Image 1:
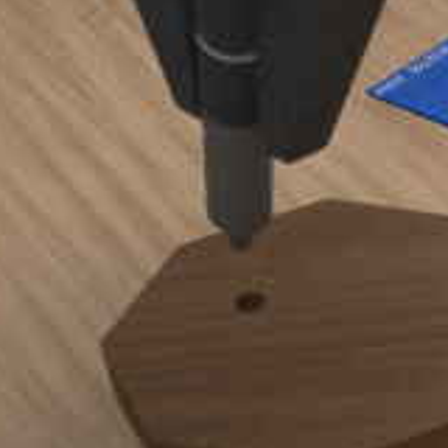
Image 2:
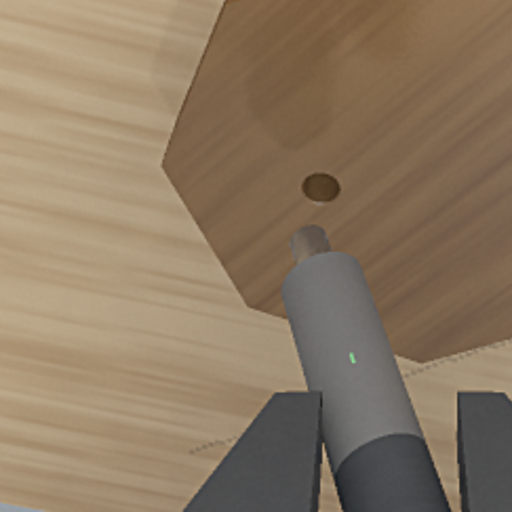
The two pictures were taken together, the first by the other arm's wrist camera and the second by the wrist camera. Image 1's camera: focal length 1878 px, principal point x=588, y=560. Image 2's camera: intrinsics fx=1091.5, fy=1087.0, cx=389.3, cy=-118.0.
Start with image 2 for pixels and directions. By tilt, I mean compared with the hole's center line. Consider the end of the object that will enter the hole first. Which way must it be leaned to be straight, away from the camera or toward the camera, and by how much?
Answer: Away from the camera, 3°

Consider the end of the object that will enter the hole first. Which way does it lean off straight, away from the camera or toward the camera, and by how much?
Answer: Toward the camera, 3°

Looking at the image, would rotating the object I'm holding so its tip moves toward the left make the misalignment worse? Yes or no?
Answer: Yes

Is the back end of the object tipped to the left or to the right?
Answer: right

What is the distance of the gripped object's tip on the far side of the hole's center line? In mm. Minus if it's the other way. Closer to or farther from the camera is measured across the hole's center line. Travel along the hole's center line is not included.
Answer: -1.0

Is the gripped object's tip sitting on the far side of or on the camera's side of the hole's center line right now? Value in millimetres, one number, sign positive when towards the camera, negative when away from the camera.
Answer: 1.0
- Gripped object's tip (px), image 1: x=240, y=238
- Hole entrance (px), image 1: x=249, y=301
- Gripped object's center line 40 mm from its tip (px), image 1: x=234, y=12
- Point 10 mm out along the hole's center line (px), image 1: x=235, y=238
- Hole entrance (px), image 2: x=321, y=188
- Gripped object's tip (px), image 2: x=307, y=238
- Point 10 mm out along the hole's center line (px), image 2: x=312, y=253
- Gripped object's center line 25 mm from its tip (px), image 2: x=378, y=457
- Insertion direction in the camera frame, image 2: [0.03, -0.41, 0.91]
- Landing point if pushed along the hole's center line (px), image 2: x=315, y=180
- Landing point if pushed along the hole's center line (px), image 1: x=252, y=296

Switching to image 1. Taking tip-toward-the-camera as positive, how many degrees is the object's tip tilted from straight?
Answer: -19 degrees
